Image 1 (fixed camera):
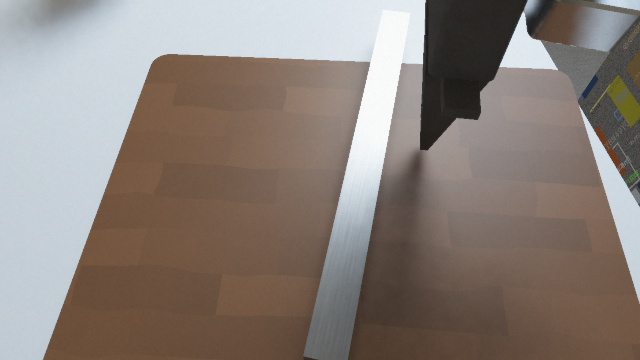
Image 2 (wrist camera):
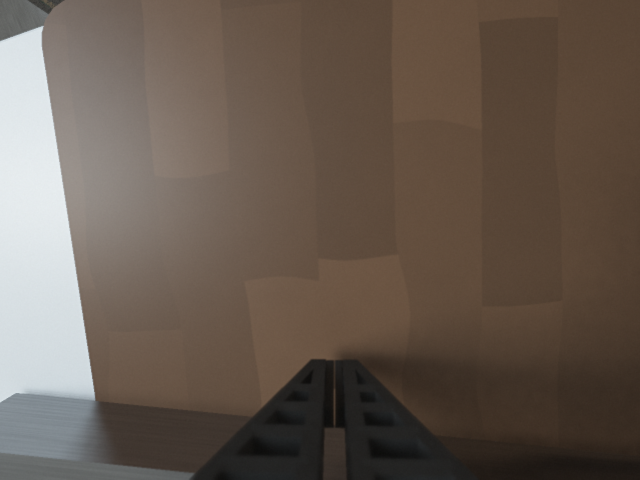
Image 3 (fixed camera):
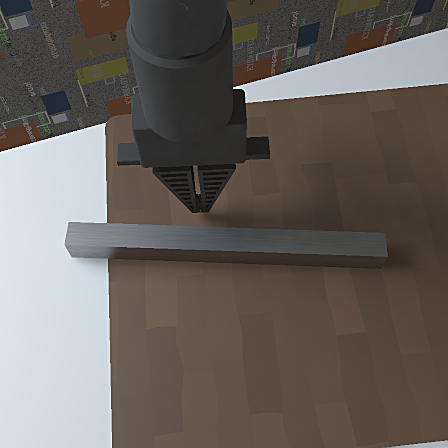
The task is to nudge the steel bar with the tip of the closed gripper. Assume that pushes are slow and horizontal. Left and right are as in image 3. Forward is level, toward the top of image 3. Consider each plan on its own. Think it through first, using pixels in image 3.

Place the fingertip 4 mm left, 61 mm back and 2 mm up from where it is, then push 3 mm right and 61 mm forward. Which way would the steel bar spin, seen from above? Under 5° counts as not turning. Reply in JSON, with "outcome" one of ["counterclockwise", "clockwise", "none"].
Center of mass: [225, 245]
Path: [194, 276] to [199, 208]
Looking along the push, its line passes 23 mm left of the center of mass.
Pushing on the left turns it clockwise.
Answer: {"outcome": "clockwise"}

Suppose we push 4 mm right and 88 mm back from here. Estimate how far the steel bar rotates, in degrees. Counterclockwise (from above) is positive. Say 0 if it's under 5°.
Center of mass: [225, 245]
Path: [200, 210] to [203, 311]
Looking along the push, its line passes 19 mm right of the center of mass.
Pushing on the right turns it counterclockwise.
Answer: 29

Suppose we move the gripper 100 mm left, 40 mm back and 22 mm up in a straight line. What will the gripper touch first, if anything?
Path of the gripper's tip: [200, 210] to [70, 244]
Height above the table: 8 mm to 29 mm
After 47 mm, a finger hits the steel bar at [135, 224].
Answer: The steel bar

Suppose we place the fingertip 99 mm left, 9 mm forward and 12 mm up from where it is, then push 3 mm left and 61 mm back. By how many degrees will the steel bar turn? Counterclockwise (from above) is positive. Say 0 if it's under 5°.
Center of mass: [225, 245]
Path: [80, 194] to [68, 262]
Looking along the push, its line passes 121 mm right of the center of mass.
Pushing on the right turns it counterclockwise.
Answer: 12

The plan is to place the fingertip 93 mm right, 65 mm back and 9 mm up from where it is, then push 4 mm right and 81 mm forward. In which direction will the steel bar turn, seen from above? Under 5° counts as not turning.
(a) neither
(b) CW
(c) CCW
Center of mass: [225, 245]
Path: [318, 277] to [317, 186]
Looking along the push, its line passes 74 mm right of the center of mass.
Pushing on the right turns it counterclockwise.
Answer: c

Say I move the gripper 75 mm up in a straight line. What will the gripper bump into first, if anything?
Path of the gripper's tip: [200, 210] to [194, 162]
Height above the table: 8 mm to 83 mm
Nothing is in the way.
Answer: Nothing
